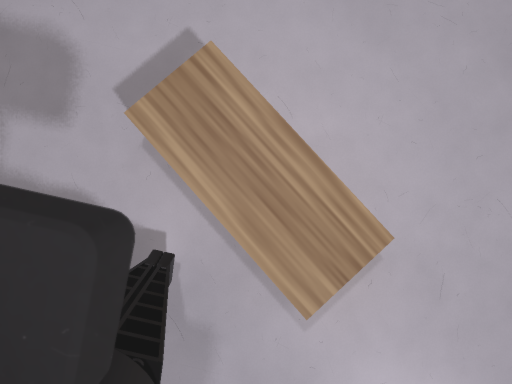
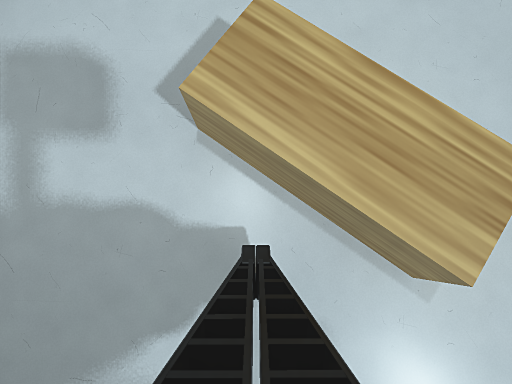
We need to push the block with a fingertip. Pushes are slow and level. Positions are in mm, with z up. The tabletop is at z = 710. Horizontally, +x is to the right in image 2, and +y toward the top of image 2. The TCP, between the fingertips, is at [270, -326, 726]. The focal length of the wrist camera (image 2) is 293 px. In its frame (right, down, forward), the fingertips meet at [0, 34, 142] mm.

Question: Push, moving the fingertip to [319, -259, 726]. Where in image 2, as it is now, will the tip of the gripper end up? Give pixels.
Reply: [347, 132]

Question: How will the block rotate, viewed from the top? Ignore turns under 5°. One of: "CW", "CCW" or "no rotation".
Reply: no rotation
